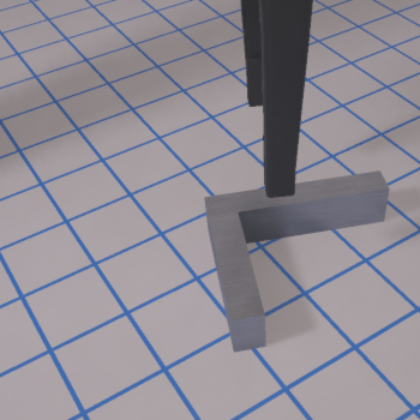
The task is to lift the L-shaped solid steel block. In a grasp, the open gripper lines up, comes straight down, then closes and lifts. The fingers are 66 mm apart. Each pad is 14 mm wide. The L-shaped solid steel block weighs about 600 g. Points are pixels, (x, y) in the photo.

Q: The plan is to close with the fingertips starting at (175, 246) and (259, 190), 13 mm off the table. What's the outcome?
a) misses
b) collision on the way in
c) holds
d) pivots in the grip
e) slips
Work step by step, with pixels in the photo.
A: Way in: clear.
The fingers overlap it by 13 mm from their tips.
They meet a corner or a slope.
That's too steep for friction to hold.
Answer: e
